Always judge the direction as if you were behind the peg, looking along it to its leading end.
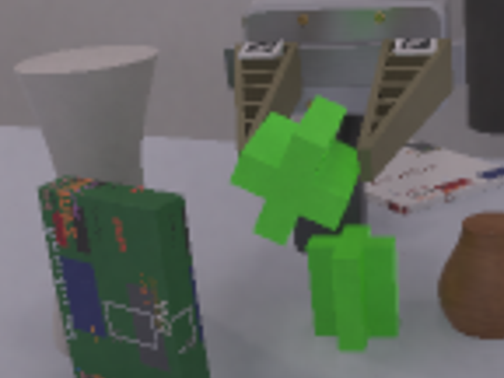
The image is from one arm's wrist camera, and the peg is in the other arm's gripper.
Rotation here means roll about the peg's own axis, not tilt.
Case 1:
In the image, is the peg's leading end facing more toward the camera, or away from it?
toward

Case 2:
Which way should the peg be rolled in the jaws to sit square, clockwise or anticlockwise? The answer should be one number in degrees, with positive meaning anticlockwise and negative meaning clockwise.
-26
